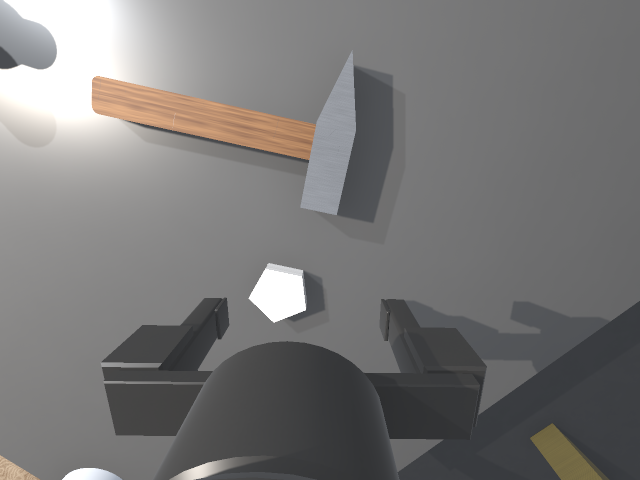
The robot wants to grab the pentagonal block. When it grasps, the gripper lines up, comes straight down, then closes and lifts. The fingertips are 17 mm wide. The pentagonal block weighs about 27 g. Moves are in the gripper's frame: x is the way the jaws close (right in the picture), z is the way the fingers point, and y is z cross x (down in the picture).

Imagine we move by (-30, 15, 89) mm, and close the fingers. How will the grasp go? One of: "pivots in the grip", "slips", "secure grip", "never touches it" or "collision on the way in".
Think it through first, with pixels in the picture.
Open fingertips: (228, 275) and (324, 275)
Their height above the table: 25 mm
Way in: clear.
Between the pads: nothing. They close 9 mm short of it.
Answer: never touches it

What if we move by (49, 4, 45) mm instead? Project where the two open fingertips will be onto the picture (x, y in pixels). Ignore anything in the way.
(318, 285) and (437, 286)

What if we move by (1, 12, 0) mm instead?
(232, 330) and (381, 331)
